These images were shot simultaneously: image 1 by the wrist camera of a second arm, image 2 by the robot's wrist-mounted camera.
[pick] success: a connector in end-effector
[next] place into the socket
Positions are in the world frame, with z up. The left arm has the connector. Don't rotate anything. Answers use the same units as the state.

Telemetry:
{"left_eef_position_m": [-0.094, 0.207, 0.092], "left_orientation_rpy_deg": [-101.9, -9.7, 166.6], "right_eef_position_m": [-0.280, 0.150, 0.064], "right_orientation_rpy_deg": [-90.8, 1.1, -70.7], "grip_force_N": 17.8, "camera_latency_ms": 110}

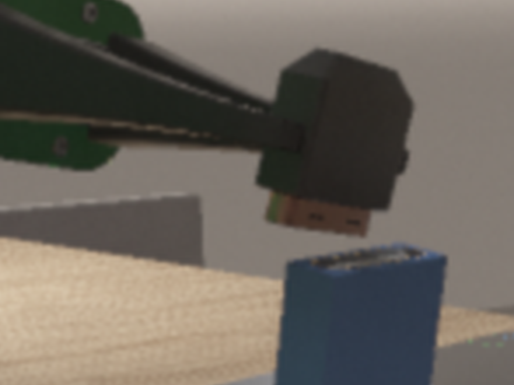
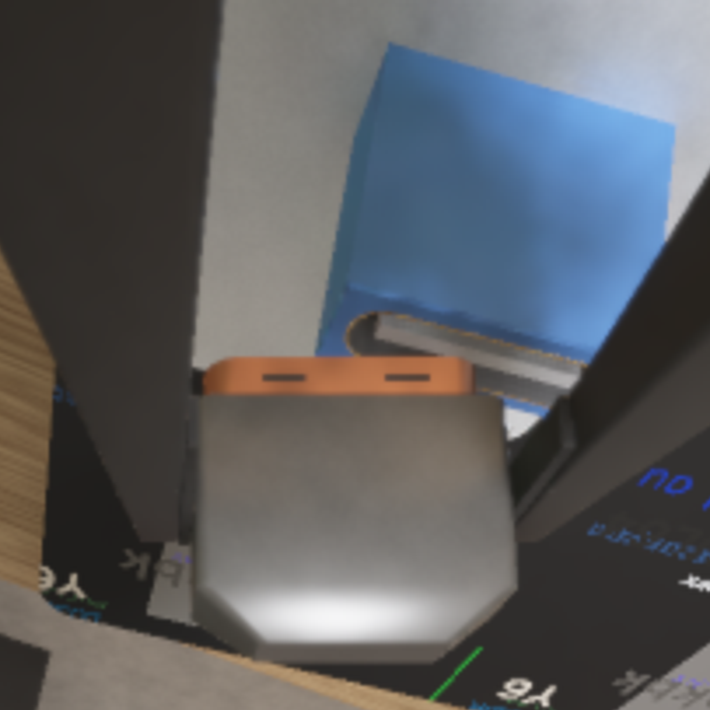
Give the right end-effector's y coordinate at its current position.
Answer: 0.150 m

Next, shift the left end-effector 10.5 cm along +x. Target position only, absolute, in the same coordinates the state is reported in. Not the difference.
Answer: [0.011, 0.207, 0.092]
